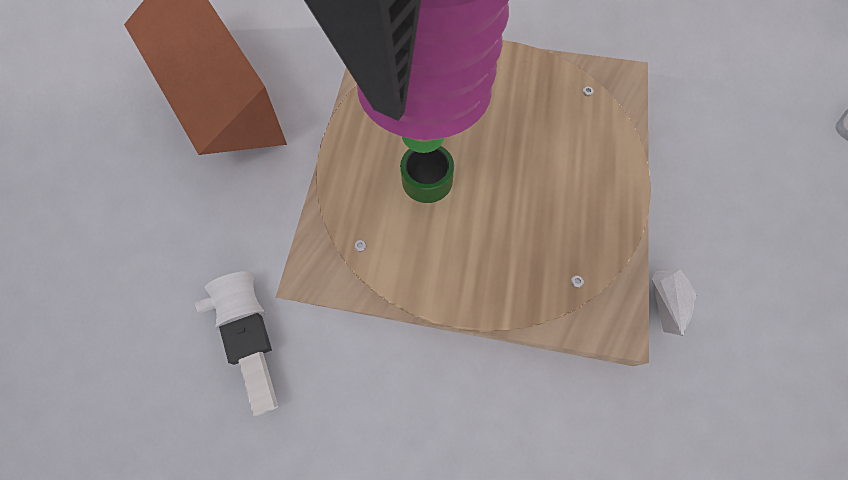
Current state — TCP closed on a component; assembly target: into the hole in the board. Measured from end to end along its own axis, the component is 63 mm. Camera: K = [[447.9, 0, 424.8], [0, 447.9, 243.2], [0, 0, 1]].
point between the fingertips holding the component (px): (427, 59)
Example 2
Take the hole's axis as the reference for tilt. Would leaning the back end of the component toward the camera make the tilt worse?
No
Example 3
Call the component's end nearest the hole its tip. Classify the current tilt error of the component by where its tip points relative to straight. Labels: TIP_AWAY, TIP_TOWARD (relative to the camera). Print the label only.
TIP_TOWARD
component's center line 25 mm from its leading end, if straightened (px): (421, 85)
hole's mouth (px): (427, 165)
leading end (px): (423, 136)
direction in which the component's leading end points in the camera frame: [-0.02, 0.42, 0.91]
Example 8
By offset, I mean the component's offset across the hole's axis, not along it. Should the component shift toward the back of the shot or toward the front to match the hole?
Toward the front
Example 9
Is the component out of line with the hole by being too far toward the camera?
No
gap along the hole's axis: 10.7 mm
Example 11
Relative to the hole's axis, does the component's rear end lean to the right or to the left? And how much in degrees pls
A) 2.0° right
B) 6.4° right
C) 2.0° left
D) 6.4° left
A
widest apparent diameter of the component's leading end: 41 px
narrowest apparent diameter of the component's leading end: 33 px
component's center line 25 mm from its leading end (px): (424, 81)
